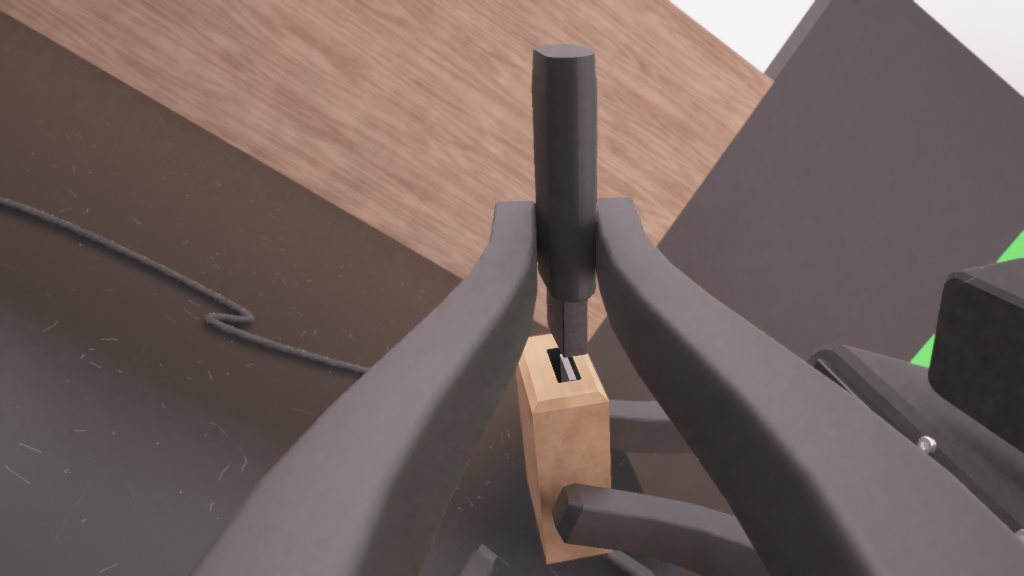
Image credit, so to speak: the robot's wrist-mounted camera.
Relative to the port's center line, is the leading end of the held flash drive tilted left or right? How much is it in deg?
Left, 2.2 degrees
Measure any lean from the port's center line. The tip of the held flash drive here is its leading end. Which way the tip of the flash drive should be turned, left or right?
It should be turned to the right.
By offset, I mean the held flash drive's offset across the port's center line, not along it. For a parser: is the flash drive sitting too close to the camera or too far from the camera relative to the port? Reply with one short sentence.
It is too close to the camera.
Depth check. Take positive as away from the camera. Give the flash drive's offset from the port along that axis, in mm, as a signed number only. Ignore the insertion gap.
-7
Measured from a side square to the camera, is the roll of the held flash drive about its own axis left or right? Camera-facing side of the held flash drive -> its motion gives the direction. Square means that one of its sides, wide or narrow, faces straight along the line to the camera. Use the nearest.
Right
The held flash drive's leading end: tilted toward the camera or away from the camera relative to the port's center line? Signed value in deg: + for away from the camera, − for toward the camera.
-0.4
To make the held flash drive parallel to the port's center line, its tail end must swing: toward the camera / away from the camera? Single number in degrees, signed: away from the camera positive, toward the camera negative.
-0.4
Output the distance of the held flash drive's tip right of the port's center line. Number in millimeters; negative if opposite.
1
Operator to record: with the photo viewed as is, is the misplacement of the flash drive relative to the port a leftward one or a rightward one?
Rightward
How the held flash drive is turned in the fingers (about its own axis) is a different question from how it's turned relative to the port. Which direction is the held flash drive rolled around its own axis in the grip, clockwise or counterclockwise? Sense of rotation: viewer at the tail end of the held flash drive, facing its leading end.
Counterclockwise
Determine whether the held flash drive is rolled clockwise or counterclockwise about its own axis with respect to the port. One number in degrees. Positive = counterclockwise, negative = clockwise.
3.3
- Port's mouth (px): (563, 363)
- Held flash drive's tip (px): (566, 339)
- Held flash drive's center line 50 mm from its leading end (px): (563, 58)
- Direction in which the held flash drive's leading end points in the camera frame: [0.05, 0.88, 0.47]
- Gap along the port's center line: 10 mm
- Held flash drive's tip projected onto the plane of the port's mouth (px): (569, 384)
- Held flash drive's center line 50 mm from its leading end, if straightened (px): (550, 59)
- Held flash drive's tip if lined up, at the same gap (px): (560, 319)
